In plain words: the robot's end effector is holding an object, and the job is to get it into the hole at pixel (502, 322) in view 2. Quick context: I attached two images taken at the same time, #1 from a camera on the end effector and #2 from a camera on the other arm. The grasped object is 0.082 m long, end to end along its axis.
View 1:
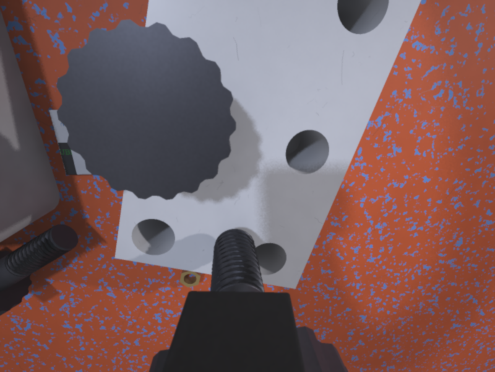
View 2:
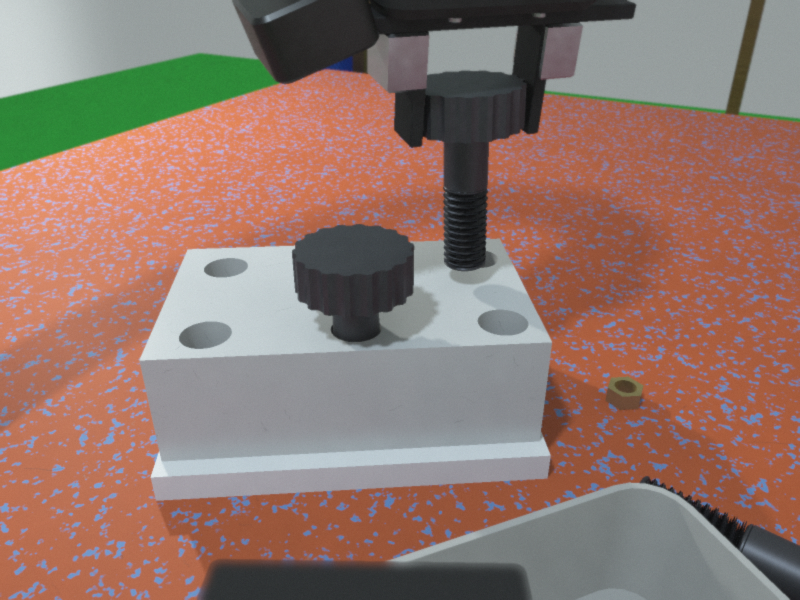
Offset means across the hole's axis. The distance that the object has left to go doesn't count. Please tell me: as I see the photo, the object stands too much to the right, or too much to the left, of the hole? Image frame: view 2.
Too much to the left
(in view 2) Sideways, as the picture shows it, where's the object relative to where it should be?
Too far left
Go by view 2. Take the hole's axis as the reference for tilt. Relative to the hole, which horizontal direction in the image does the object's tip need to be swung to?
Left
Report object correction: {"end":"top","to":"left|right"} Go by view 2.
{"end":"top","to":"right"}
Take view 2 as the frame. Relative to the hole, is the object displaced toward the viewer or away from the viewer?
Away from the viewer
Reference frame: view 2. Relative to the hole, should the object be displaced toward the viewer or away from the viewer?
Toward the viewer
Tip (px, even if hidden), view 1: [234, 245]
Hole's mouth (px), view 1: [153, 237]
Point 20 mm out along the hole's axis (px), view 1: [140, 262]
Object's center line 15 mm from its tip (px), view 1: [235, 264]
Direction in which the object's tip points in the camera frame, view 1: [-0.09, -0.30, 0.95]
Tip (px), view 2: [464, 262]
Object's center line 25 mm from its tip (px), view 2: [465, 212]
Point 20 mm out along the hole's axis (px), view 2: [506, 280]
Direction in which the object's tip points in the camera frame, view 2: [0.04, 0.87, 0.50]
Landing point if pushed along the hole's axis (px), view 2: [463, 279]
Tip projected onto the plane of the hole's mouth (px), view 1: [233, 235]
